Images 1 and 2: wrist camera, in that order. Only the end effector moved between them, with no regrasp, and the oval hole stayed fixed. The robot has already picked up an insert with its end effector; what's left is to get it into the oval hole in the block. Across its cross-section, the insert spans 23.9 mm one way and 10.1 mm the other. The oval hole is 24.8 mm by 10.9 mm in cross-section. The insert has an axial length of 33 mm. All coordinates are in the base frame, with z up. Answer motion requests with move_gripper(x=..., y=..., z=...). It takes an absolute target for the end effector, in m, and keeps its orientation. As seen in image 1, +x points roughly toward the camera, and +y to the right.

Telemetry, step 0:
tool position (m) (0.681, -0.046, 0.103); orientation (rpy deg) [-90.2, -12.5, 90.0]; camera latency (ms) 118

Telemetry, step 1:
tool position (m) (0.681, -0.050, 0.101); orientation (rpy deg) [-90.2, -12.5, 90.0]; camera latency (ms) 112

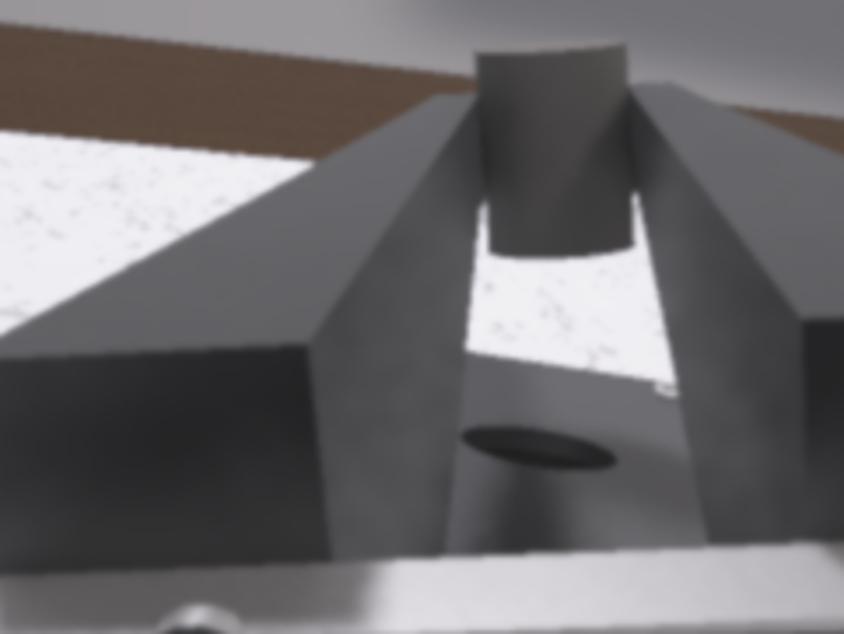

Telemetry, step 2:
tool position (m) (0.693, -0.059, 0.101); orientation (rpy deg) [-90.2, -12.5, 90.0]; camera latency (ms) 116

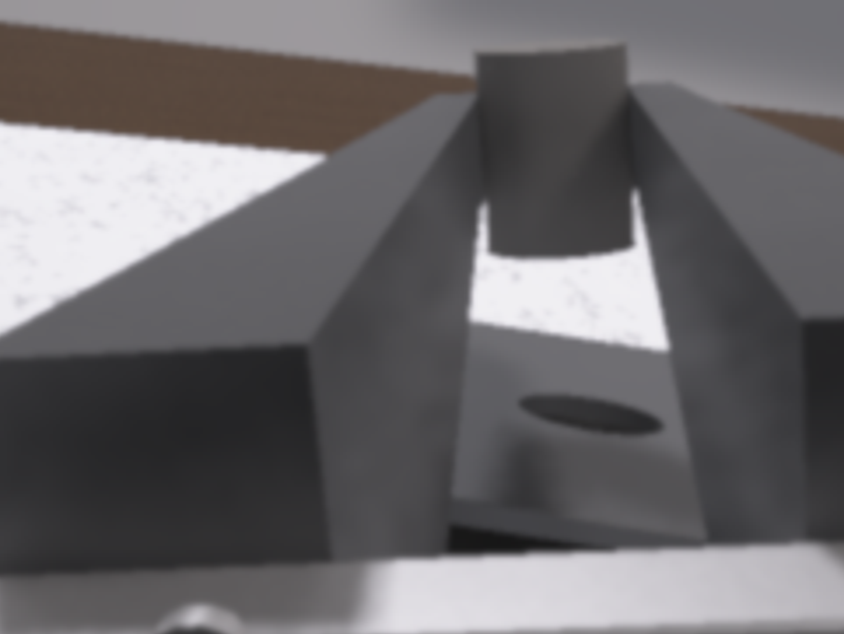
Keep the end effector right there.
move_gripper(x=0.693, y=-0.059, z=0.101)
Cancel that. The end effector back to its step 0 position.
move_gripper(x=0.681, y=-0.046, z=0.103)
